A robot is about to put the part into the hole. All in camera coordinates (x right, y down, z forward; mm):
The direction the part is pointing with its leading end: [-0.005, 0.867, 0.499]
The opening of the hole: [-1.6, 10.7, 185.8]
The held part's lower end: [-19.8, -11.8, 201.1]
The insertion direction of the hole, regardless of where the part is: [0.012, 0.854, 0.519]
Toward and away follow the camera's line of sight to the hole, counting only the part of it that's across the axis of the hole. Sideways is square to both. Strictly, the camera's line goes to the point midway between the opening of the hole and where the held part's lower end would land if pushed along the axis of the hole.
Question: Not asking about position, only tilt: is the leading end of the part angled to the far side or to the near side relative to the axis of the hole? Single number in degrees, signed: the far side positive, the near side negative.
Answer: -1.3
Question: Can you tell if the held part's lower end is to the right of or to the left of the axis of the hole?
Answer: Left
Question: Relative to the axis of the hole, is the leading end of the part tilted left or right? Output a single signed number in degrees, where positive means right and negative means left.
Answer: -1.1
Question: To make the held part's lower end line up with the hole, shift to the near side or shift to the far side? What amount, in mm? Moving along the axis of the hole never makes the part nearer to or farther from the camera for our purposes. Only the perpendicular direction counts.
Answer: Near side, 26.0 mm
